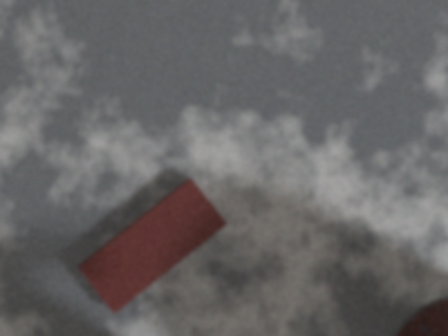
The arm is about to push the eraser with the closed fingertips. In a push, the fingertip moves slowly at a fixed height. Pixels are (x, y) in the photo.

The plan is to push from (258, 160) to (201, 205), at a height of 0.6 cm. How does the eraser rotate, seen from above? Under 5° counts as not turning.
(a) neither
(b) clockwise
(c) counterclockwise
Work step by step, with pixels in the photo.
In the photo, it goes mostly left.
The center of mass is at (152, 244).
The push's line passes through the center of mass.
Pushing left, through the center of mass, slides it with almost no turn.
Answer: a
